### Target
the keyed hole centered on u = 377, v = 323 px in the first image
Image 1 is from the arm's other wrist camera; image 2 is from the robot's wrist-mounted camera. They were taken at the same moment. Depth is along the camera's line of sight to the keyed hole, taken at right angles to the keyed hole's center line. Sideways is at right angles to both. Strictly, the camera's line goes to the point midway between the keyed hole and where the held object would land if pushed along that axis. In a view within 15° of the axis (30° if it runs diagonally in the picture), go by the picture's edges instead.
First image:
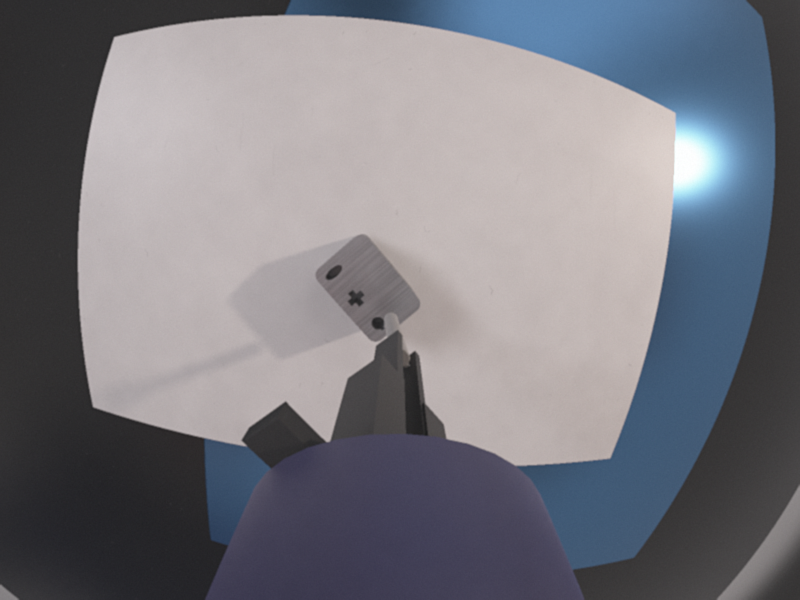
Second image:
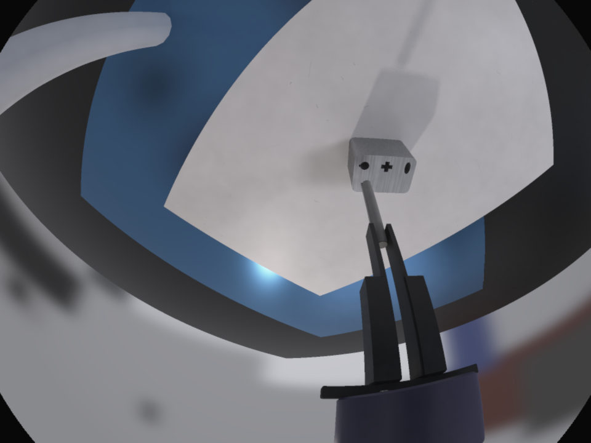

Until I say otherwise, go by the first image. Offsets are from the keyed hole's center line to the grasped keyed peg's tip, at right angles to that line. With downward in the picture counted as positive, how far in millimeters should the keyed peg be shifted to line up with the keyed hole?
+8 mm
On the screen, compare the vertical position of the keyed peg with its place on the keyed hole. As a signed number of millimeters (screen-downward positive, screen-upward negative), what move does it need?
+8 mm
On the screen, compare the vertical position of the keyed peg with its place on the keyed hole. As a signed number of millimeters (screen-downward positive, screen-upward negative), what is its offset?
-8 mm
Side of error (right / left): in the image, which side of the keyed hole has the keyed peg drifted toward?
Right
